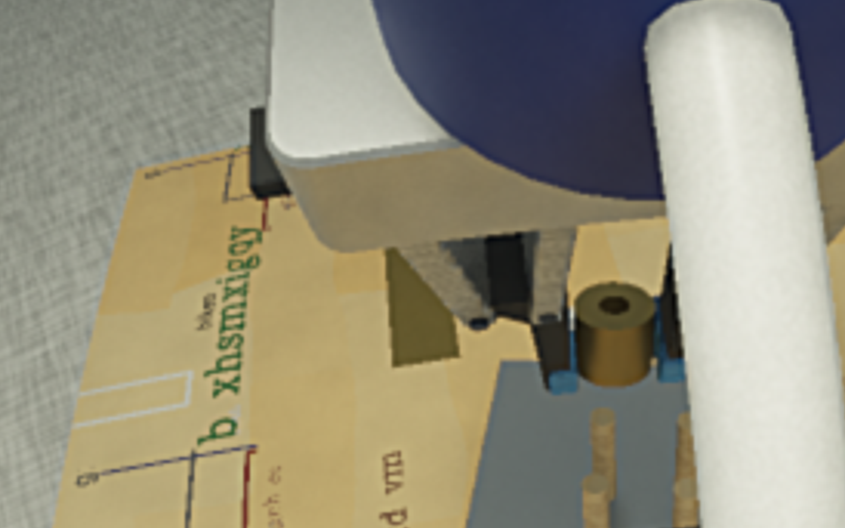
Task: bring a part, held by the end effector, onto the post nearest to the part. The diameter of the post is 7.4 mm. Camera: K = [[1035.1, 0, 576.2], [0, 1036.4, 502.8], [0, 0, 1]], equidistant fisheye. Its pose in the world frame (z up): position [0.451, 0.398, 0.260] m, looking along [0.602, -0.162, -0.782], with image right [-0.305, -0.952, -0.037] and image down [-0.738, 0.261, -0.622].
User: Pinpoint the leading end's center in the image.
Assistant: [613, 363]
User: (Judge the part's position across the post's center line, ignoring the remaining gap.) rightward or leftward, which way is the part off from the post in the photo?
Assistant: rightward
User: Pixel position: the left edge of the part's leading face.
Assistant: [573, 363]
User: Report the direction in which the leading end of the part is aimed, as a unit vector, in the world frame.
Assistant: [-0.06, 0.05, -1.00]
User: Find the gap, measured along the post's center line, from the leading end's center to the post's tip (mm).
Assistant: 22.3 mm
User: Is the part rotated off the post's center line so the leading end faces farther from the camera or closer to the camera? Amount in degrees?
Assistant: closer, 4°
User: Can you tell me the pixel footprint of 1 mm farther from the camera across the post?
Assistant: 2.5
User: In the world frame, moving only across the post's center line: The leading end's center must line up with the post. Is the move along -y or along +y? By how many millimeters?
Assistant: +y, 2.9 mm
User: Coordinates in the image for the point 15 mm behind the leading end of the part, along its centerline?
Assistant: [614, 319]
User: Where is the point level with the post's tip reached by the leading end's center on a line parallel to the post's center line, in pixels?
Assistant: [614, 418]
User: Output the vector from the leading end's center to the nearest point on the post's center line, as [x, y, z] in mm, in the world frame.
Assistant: [1.9, 2.9, 0.0]
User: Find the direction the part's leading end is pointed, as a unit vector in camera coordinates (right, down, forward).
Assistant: [0.01, 0.68, 0.73]
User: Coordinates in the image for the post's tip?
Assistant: [602, 416]
